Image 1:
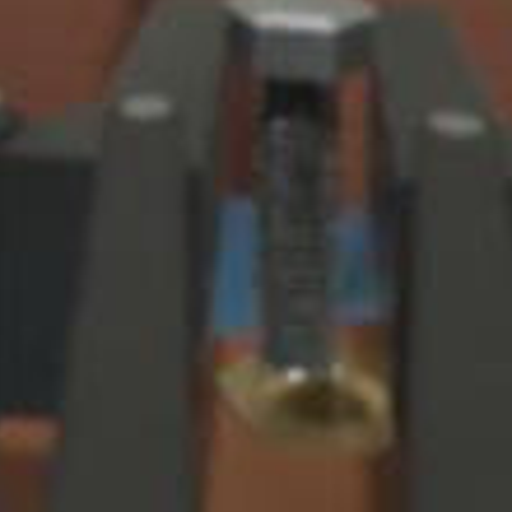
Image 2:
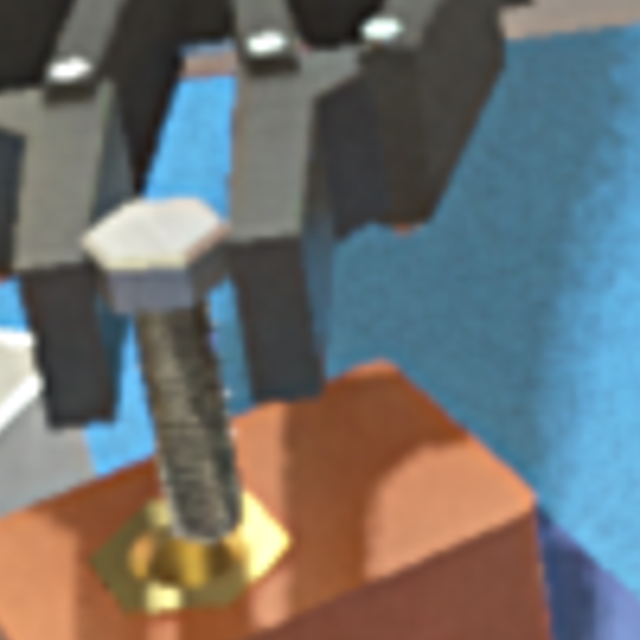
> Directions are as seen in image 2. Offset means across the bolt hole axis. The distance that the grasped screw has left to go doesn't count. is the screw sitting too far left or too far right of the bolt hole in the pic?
too far right
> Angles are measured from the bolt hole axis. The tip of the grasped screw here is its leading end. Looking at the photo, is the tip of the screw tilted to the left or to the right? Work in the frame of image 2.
To the left.
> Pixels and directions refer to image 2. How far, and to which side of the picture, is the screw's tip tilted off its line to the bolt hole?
2.0° to the left
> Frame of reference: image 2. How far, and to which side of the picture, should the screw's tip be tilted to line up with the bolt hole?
2.0° to the right
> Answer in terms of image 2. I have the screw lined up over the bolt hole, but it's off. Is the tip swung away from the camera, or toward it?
Toward the camera.
